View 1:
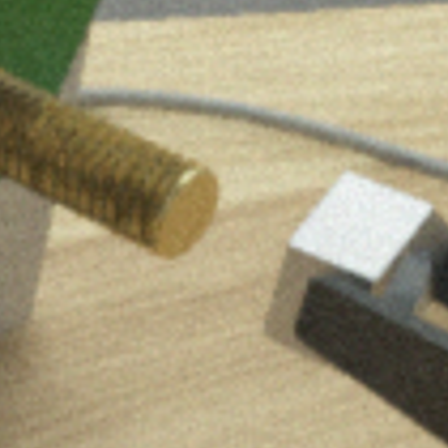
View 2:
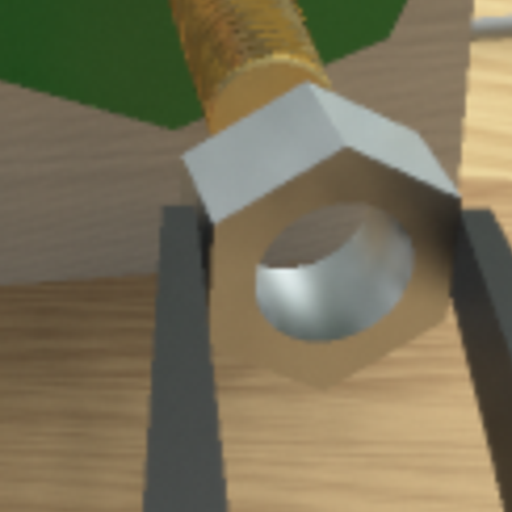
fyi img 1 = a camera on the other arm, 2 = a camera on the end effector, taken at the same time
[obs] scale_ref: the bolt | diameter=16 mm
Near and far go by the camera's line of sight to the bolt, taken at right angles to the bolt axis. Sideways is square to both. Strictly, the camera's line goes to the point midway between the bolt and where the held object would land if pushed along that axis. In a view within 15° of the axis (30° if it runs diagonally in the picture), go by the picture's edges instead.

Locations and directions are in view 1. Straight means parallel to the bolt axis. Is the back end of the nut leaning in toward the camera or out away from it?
away

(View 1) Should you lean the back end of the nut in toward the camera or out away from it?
toward

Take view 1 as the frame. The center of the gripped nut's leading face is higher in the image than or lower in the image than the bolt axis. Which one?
higher

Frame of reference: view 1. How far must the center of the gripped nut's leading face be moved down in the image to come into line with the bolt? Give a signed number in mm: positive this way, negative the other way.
1.9

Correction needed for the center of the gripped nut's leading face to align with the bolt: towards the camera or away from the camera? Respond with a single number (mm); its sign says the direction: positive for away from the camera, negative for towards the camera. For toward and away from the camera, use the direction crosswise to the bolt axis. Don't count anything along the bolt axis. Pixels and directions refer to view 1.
2.9

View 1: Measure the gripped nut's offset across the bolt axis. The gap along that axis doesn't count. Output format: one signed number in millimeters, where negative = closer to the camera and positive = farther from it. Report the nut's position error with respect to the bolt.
-2.9

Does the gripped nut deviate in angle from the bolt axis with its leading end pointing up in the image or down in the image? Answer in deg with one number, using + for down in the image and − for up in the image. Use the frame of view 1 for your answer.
2.9

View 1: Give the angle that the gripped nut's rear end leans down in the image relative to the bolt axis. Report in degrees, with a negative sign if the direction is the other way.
-2.9

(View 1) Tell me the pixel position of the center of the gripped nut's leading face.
[316, 263]

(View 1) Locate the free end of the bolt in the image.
[190, 216]

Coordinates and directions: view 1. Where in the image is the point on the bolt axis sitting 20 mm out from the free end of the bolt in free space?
[297, 268]

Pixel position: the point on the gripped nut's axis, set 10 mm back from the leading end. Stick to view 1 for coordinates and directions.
[378, 289]

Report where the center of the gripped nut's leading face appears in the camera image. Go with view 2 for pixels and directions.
[297, 203]

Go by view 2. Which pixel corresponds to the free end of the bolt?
[272, 117]

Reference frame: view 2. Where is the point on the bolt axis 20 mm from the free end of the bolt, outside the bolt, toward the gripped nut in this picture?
[304, 208]

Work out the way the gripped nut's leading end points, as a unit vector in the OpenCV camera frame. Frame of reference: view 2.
[-0.16, -0.54, 0.83]

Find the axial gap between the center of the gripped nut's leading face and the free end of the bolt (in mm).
23.6

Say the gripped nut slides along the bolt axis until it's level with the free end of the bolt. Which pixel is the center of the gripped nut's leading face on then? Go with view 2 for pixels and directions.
[259, 96]

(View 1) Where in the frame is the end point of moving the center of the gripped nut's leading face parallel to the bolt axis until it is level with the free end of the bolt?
[188, 201]
